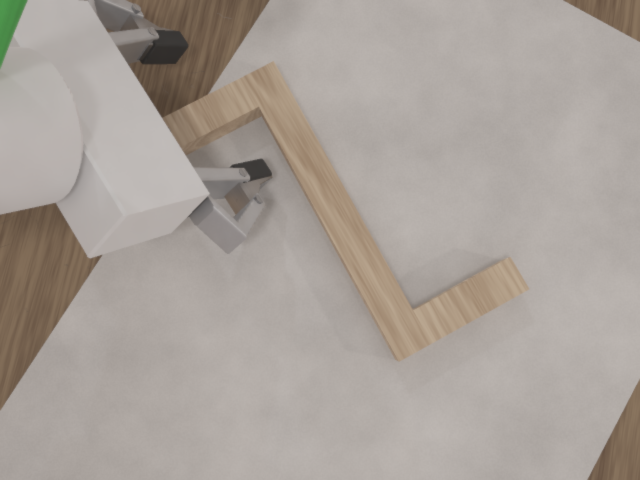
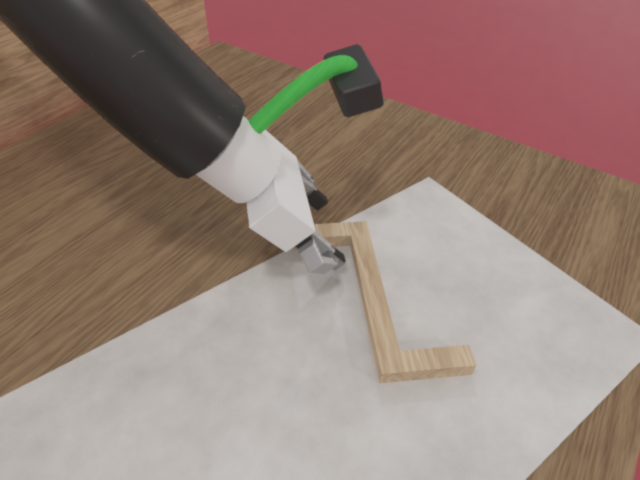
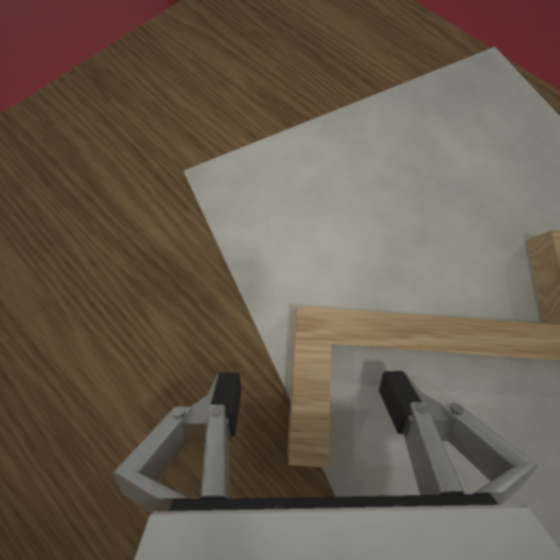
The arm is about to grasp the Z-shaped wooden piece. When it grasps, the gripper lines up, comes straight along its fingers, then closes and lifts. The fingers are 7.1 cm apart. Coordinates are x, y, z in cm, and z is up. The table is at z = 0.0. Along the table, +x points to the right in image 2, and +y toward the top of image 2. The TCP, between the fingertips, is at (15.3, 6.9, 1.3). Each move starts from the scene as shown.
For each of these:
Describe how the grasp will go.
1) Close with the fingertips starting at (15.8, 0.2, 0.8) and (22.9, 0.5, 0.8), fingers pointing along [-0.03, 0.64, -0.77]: It's held firmly, and lifts cleanly.
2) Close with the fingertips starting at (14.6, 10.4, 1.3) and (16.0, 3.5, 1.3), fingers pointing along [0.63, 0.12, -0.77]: It's held firmly, and lifts cleanly.
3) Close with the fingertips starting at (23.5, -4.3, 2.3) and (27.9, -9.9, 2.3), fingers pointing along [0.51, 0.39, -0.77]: The fingers miss it, and close on air.
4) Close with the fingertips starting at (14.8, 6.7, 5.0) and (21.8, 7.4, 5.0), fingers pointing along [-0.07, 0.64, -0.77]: The fingers miss it, and close on air.
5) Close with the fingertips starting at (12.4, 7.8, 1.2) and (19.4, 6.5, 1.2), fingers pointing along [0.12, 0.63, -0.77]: A finger hits the Z-shaped wooden piece on the way in.
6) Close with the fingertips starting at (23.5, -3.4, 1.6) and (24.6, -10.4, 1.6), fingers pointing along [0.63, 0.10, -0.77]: It's held firmly, and lifts cleanly.
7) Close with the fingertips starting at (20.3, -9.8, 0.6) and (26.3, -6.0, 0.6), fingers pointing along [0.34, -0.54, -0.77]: A finger hits the Z-shaped wooden piece on the way in.
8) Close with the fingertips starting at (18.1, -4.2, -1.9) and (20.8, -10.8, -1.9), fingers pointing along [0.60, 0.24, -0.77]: A finger hits the table on the way in.
